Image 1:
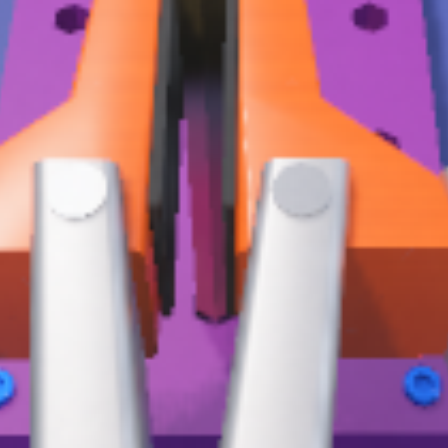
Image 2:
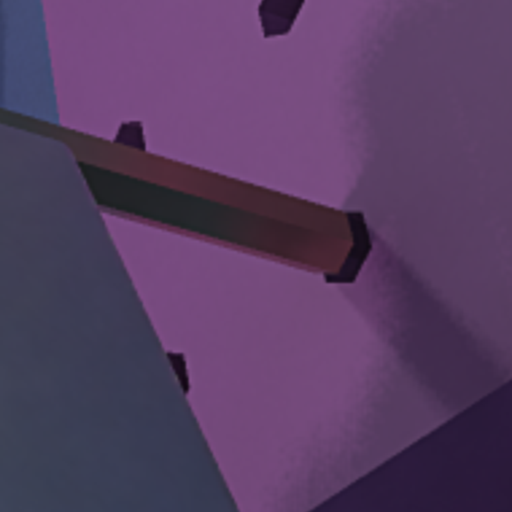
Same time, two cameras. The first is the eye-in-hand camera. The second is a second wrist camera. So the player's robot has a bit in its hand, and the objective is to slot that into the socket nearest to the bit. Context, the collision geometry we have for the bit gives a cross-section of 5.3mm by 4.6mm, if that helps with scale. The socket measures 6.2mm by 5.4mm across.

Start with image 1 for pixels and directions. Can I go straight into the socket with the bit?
Yes. It's lined up and straight, so push it straight in.
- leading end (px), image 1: (215, 300)
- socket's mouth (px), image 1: (215, 304)
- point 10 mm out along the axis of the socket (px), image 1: (213, 266)
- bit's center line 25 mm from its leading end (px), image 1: (211, 196)
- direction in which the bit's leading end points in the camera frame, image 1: [-0.01, 0.69, 0.73]
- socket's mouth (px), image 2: (344, 247)
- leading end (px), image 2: (333, 243)
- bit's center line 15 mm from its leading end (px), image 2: (167, 194)
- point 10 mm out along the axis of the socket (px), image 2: (234, 215)
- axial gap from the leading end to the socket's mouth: 0.1 cm
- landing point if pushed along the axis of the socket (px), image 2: (344, 246)
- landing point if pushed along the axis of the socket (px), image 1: (215, 304)
